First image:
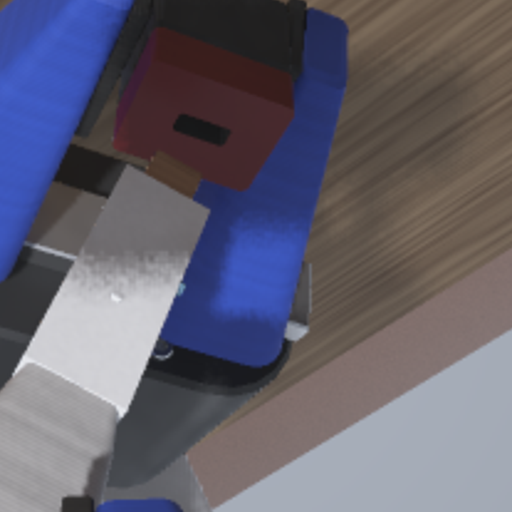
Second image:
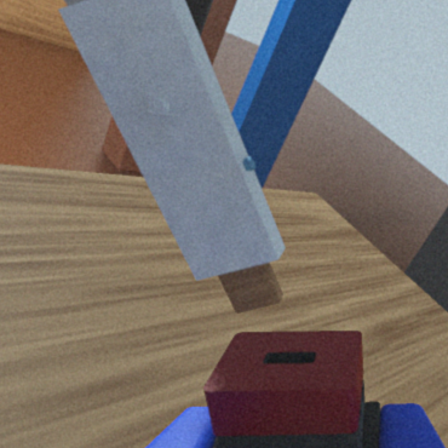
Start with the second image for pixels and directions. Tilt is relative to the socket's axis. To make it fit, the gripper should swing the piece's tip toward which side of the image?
Left

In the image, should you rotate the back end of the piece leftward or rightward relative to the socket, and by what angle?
Rightward, 15°

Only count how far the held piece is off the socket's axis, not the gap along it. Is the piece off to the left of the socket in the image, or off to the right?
It's off to the left.
